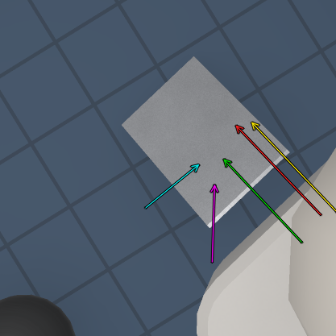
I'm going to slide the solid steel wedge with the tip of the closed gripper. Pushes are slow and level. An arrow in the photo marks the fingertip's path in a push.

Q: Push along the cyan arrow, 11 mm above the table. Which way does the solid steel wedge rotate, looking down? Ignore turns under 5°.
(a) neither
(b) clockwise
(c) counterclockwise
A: a
